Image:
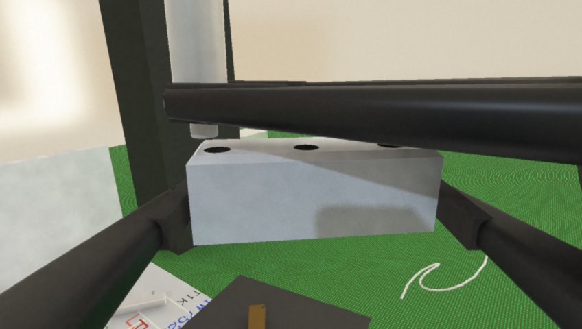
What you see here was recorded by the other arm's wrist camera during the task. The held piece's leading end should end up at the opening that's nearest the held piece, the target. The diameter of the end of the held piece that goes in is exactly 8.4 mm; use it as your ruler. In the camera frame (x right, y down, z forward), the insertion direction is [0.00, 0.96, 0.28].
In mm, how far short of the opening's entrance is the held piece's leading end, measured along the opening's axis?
4.9 mm

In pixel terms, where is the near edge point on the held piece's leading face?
(204,138)

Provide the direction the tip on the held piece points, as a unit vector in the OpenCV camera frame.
[0.00, 0.96, 0.28]

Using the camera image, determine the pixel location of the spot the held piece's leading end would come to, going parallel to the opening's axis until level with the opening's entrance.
(205,151)

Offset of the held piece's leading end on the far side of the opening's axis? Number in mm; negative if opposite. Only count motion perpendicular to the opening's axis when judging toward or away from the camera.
-0.9

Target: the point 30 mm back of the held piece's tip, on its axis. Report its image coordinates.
(196,35)

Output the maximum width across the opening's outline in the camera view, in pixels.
27 px

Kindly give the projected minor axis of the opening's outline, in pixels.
6 px

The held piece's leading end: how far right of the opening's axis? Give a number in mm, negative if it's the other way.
-3.6

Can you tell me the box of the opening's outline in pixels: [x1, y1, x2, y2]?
[203, 146, 230, 153]

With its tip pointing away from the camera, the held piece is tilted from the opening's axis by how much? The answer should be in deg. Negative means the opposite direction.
0

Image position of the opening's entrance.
(217,149)

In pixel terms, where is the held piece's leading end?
(204,136)
